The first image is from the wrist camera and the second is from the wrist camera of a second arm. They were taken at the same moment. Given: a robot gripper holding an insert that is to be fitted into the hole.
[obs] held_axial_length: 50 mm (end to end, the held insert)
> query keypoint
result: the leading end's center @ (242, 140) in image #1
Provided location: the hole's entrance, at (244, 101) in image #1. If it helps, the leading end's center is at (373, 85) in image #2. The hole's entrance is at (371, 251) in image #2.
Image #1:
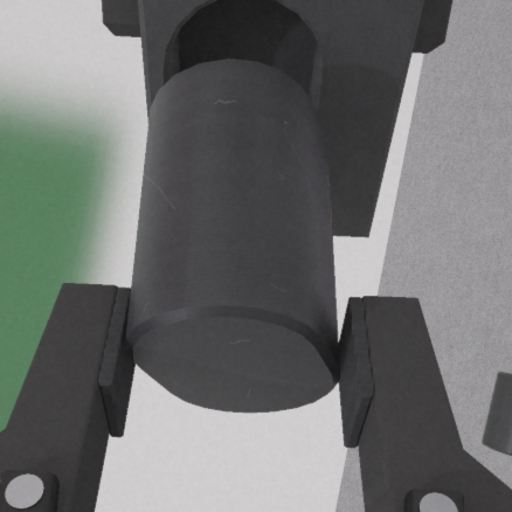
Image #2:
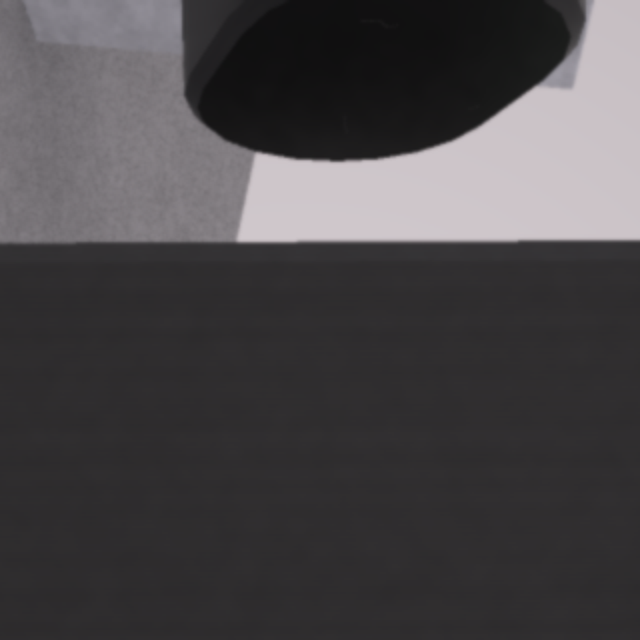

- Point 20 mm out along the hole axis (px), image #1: (241, 156)
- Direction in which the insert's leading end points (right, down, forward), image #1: [0.02, -0.90, 0.44]
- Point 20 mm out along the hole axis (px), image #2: (373, 21)
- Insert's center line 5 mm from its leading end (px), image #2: (371, 30)
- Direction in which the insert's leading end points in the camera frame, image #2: [0.03, 1.00, 0.01]
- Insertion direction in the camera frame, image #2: [0.00, 0.97, 0.26]
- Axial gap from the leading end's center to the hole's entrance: 14.7 mm
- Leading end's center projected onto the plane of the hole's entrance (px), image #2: (371, 251)
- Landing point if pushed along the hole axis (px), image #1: (244, 101)
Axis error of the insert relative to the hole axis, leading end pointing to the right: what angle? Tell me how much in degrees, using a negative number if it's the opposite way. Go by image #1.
-1
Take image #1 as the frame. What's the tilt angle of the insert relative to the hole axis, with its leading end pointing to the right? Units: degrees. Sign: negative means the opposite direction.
-1
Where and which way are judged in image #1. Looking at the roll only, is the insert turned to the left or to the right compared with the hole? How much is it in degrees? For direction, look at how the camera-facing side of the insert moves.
22° left
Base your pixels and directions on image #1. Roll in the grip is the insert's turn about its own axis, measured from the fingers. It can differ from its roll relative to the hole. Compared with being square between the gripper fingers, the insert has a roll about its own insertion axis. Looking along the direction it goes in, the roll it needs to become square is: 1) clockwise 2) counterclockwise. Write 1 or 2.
1
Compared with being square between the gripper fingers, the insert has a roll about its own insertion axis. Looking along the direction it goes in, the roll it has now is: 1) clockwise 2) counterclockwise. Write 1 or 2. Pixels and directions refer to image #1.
2
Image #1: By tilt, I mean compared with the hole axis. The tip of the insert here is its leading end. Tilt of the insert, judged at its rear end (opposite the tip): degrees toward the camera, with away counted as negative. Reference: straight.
-14°
